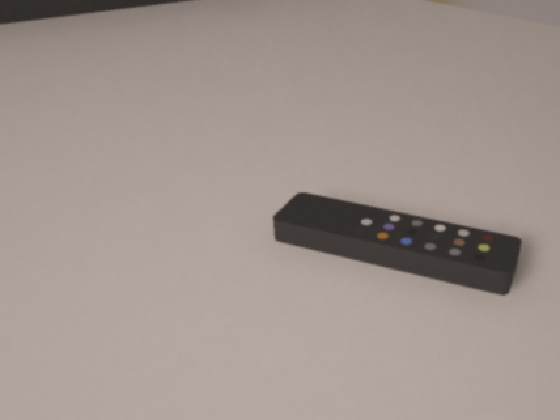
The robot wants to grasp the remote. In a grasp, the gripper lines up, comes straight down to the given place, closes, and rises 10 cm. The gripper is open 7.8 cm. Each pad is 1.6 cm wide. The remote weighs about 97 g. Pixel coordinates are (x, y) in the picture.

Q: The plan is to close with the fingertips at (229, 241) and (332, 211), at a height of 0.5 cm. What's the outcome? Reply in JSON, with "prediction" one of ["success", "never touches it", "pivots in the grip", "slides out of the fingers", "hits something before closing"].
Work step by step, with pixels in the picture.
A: Way in: a finger hits the remote at (338, 202).
Answer: {"prediction": "hits something before closing"}
